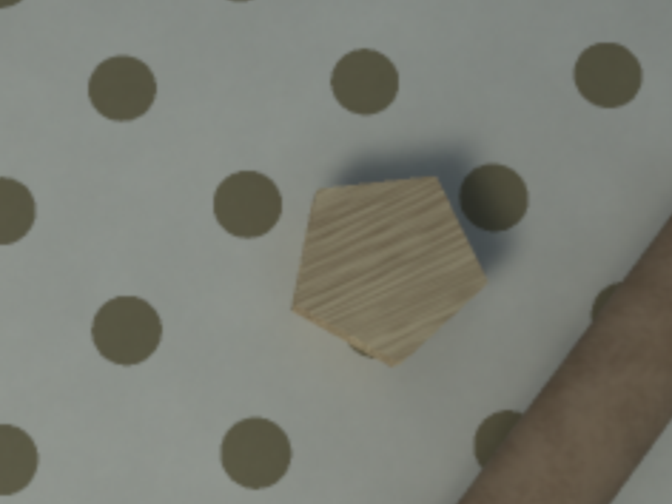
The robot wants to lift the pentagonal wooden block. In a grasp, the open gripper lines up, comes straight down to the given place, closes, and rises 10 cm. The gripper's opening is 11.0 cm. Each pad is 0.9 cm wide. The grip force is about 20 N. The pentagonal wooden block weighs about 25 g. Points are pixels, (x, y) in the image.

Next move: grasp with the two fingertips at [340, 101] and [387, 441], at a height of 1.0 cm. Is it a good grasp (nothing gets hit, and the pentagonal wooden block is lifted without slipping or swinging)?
Yes
